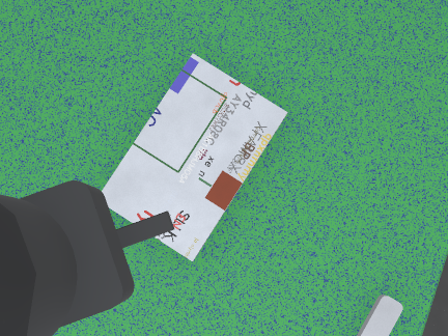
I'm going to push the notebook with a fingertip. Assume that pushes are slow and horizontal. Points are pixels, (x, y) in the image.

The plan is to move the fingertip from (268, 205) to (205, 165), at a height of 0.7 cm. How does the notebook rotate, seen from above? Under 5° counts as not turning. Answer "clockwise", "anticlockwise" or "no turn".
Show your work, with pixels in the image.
In the image, it goes mostly left.
The center of mass is at (193, 156).
The push's line passes through the center of mass.
Pushing left, through the center of mass, slides it with almost no turn.
Answer: no turn
